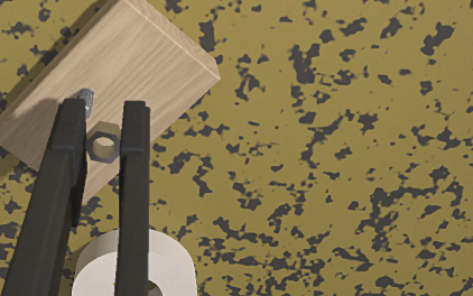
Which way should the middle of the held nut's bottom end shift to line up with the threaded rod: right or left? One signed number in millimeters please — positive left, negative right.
8.7

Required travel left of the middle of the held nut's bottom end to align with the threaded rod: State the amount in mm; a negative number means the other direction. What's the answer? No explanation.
8.7

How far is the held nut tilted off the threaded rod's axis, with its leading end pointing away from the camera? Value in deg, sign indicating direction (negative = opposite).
2

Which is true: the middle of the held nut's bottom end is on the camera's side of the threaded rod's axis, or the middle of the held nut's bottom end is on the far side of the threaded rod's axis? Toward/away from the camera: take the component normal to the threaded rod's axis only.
camera's side

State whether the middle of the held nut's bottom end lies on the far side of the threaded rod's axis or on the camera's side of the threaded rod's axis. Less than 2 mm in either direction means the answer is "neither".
camera's side

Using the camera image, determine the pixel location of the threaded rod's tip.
(81, 113)

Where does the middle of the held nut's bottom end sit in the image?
(106, 136)

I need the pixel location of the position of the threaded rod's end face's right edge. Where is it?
(90, 115)

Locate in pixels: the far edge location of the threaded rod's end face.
(80, 120)

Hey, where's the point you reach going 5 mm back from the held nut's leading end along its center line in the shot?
(103, 147)

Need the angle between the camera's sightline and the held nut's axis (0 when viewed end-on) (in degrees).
36

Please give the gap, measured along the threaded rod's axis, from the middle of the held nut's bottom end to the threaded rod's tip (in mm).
19.9

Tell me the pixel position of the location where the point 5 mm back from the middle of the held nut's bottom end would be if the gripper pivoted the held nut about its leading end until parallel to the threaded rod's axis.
(104, 148)

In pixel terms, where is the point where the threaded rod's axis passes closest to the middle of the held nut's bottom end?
(71, 155)

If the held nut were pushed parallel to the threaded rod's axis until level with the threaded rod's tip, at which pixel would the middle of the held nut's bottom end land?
(112, 96)
